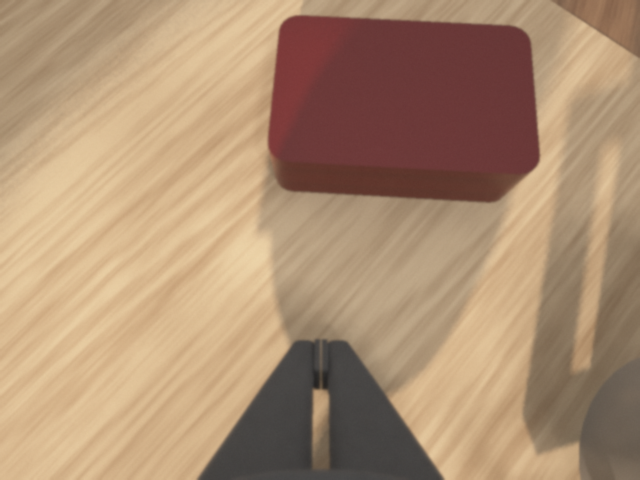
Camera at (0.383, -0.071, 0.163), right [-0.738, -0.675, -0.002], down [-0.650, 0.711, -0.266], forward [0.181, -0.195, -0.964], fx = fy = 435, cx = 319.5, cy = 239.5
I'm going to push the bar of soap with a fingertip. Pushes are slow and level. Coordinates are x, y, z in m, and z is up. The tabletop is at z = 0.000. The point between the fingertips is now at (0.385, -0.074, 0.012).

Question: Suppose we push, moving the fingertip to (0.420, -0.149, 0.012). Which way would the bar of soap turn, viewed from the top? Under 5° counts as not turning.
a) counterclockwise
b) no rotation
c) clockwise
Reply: b
